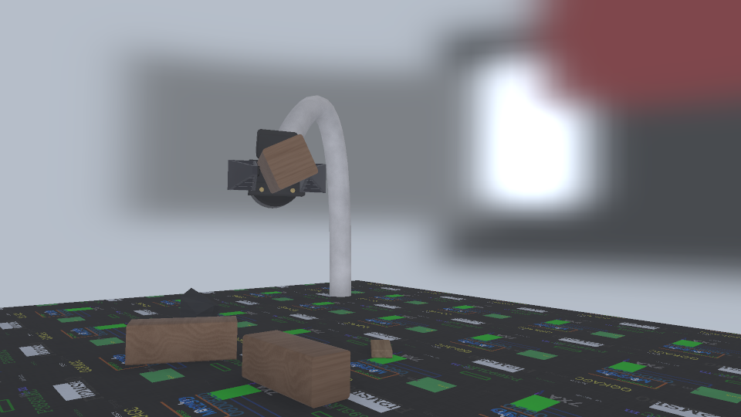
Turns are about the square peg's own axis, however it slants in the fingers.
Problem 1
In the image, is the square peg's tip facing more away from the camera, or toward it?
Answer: toward
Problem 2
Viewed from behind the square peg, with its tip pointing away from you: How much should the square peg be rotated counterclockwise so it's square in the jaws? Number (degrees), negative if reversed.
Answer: 26
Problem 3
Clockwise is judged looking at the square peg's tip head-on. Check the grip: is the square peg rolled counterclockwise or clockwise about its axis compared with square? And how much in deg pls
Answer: counterclockwise, 26 degrees
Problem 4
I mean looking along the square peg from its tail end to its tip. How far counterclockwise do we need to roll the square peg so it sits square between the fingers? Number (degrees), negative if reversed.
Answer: 26
